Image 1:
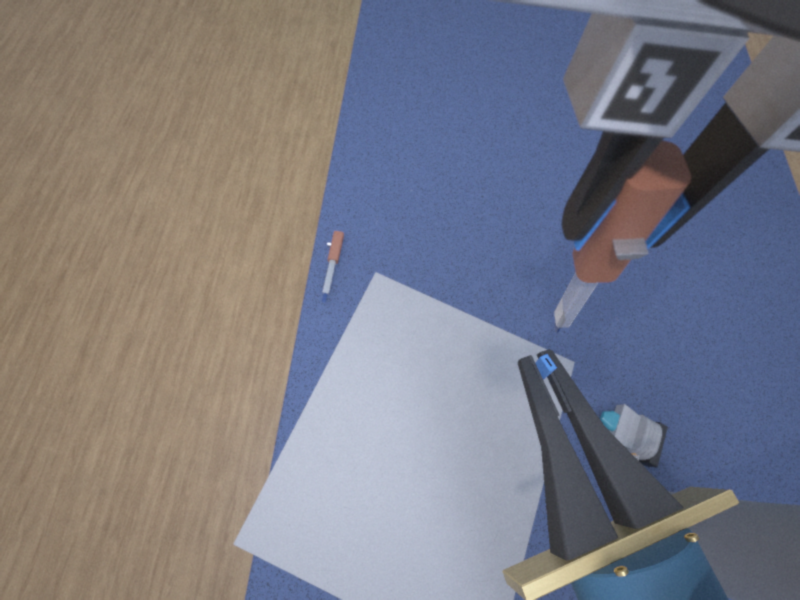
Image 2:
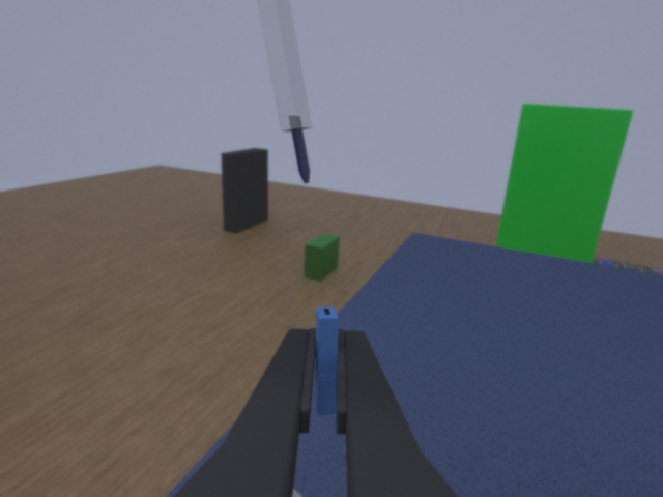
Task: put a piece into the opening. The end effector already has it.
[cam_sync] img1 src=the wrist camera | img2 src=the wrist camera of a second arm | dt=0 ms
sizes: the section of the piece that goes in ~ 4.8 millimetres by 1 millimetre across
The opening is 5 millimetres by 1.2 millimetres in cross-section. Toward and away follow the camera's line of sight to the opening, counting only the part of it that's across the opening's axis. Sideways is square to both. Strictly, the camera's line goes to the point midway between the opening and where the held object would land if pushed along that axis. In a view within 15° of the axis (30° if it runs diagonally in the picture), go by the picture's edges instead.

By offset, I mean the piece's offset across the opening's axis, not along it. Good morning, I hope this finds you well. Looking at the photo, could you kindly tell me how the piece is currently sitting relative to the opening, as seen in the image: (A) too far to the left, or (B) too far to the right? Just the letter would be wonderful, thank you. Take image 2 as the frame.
A
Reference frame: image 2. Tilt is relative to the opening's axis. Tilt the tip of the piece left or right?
Left
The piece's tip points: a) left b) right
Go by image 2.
b
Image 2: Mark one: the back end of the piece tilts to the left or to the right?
left
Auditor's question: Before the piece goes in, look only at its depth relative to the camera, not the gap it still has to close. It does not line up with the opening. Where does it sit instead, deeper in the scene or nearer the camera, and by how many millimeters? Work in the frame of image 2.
Deeper in the scene, 5.9 mm
